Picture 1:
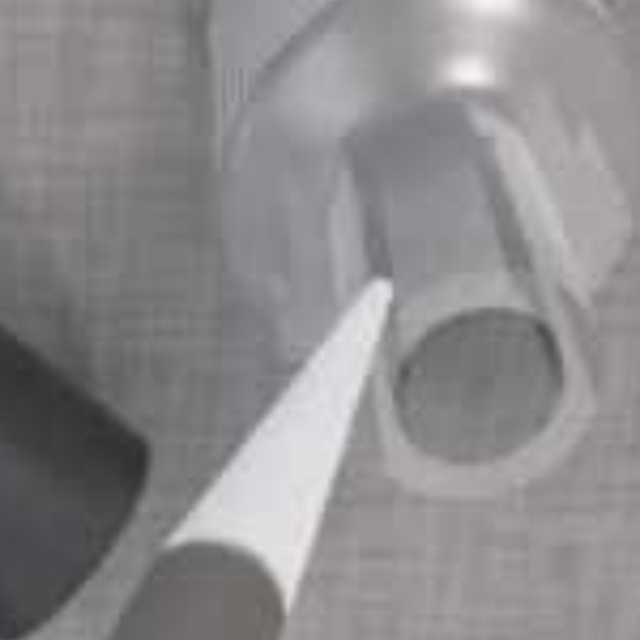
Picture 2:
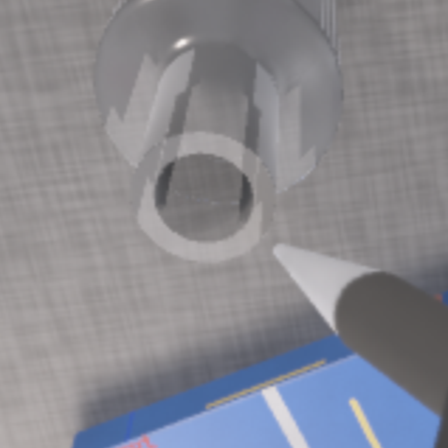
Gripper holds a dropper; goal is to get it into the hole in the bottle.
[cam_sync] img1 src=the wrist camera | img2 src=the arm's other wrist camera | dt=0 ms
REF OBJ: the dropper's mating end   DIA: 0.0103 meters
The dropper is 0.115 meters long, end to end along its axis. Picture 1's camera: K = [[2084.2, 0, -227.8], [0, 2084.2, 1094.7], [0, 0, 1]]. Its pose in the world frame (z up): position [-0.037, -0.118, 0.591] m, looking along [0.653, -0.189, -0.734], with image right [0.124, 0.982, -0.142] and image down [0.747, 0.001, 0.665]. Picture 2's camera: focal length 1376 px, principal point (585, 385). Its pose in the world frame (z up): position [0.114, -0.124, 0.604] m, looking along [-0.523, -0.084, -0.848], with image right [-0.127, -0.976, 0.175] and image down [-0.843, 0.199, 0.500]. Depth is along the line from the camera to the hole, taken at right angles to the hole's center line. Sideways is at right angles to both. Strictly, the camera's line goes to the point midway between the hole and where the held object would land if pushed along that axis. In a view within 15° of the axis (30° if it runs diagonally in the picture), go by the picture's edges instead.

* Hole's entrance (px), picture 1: (478, 388)
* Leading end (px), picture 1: (380, 290)
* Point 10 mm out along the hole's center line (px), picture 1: (491, 440)
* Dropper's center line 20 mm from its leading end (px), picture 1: (305, 430)
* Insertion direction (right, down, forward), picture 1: [0.14, -0.66, 0.73]
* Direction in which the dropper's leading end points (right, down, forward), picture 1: [0.44, -0.74, 0.52]
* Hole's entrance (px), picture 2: (204, 198)
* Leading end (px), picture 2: (280, 250)
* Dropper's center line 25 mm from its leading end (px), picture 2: (333, 285)
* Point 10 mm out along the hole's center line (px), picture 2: (199, 226)
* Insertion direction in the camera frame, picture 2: [-0.18, -0.50, 0.85]
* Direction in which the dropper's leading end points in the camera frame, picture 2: [-0.46, -0.27, 0.84]
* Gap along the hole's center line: 1.5 mm
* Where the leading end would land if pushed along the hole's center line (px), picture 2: (280, 246)
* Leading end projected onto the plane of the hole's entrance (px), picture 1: (378, 282)
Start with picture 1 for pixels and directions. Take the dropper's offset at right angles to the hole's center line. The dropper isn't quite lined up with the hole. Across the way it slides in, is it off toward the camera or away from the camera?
toward
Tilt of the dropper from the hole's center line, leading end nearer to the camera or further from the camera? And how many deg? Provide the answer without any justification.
4 degrees nearer
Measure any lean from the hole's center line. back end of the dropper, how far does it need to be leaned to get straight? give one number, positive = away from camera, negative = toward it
-4°
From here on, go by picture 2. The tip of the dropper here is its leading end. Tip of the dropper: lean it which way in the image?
Right
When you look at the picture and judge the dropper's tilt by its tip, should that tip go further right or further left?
The tip should go further right.
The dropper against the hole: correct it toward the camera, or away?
toward the camera
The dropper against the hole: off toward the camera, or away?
away
